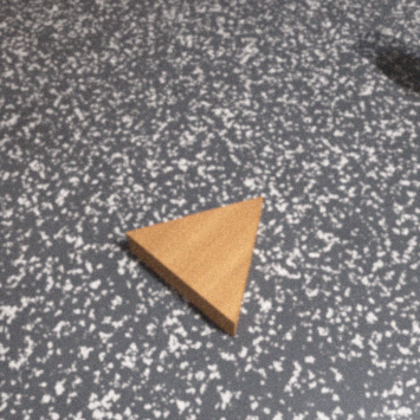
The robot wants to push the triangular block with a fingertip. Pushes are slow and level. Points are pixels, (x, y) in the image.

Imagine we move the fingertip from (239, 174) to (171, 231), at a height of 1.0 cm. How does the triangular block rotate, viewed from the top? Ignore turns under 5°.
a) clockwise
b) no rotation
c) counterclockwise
c
